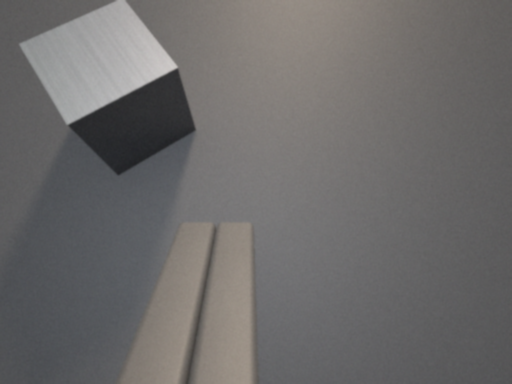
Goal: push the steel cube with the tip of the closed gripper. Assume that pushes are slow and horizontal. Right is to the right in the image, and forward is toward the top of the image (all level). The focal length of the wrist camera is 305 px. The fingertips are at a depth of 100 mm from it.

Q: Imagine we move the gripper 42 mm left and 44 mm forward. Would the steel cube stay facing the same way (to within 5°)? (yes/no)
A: no

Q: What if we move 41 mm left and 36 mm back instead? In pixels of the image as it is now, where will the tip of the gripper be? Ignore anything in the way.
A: [66, 370]

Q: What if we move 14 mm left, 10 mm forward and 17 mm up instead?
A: [164, 198]
